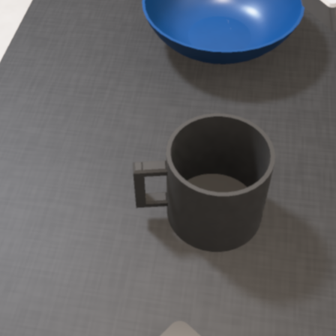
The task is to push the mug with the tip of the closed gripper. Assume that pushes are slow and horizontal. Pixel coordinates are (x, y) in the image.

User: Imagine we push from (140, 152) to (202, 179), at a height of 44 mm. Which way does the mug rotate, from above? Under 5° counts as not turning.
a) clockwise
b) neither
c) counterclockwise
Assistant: b
